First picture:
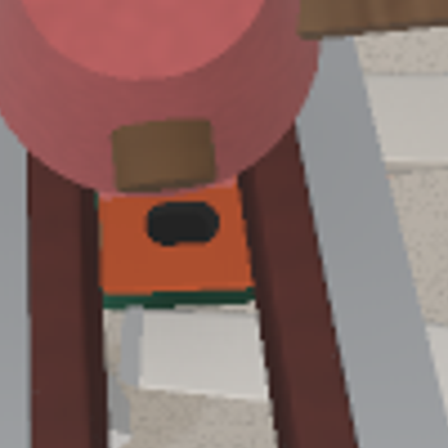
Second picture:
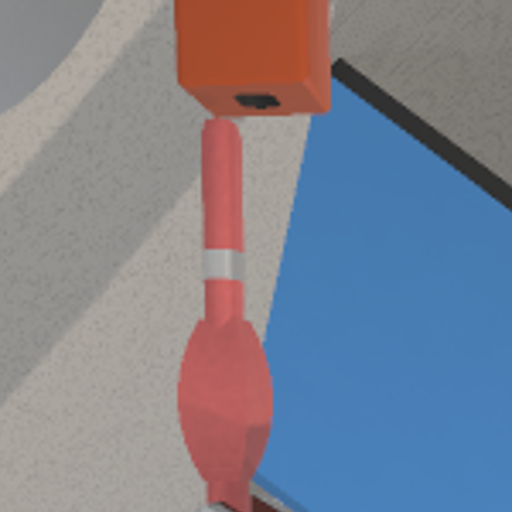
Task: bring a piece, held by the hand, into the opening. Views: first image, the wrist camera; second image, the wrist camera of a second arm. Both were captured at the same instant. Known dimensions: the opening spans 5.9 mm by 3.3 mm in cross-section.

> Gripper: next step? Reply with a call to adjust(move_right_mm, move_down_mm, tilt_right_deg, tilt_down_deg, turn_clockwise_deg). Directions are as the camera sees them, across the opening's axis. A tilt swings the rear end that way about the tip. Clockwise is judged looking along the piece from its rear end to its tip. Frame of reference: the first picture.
adjust(1.3, 3.2, 2, 1, 4)
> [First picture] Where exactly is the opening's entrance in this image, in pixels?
[182, 223]
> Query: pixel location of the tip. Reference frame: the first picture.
[166, 180]
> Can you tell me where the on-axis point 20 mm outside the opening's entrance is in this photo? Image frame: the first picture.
[192, 207]
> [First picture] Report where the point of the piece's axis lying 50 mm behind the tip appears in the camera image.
[153, 51]
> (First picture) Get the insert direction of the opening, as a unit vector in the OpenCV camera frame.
[-0.06, 0.21, 0.97]
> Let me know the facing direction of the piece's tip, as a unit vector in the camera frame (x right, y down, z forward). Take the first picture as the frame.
[-0.03, 0.24, 0.97]
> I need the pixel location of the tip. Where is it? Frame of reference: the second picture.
[221, 122]
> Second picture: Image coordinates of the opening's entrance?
[257, 100]
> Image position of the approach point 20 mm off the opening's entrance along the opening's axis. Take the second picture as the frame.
[265, 356]
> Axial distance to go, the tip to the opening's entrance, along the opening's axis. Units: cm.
0.1 cm
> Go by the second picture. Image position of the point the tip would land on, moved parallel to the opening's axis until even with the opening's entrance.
[220, 105]
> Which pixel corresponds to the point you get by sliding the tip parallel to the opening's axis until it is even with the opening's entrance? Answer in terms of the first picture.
[166, 182]
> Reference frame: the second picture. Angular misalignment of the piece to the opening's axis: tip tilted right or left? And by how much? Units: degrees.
Right, 1 degree
